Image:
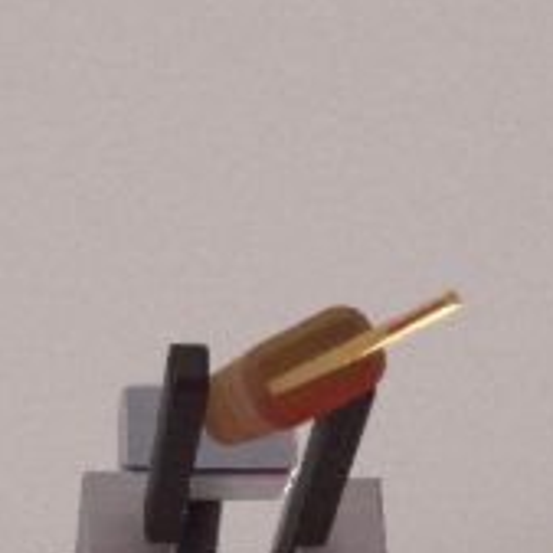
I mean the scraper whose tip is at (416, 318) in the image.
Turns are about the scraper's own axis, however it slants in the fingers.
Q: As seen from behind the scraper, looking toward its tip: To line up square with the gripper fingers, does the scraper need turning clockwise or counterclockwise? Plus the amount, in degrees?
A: counterclockwise, 29°
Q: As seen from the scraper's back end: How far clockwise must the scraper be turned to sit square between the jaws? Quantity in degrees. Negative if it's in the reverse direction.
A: -29
